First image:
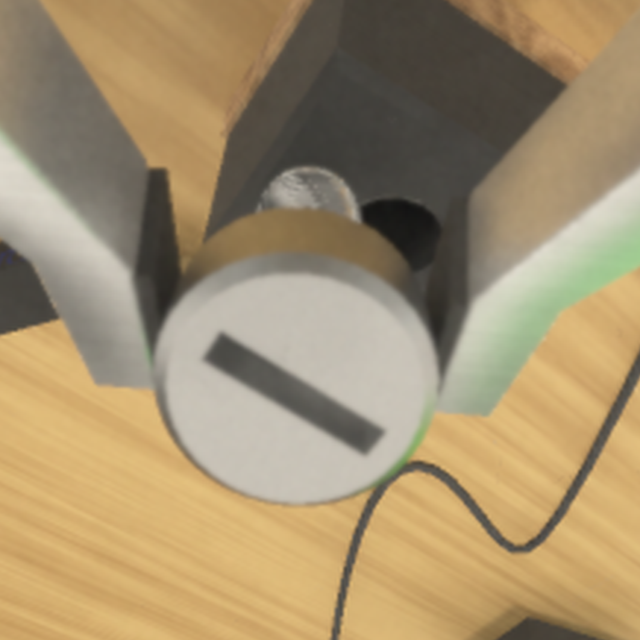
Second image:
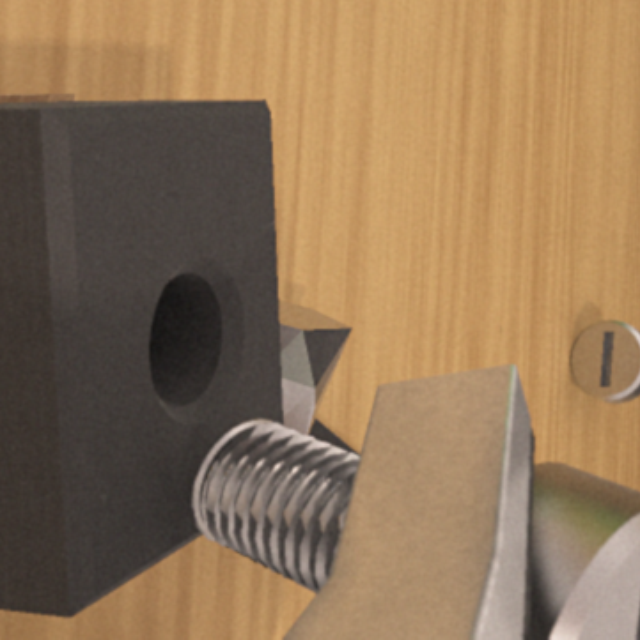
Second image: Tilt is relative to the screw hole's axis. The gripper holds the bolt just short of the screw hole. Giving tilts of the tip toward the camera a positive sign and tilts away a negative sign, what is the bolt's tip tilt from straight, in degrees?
-18°
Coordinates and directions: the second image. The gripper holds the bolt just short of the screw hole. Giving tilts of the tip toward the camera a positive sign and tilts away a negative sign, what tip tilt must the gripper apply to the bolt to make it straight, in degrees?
+18°
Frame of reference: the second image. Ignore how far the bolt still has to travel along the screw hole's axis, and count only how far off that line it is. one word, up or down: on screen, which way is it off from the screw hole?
down
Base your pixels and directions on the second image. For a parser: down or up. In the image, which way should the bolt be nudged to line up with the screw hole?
up
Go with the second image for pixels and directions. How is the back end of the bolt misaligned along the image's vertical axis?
Tilted down
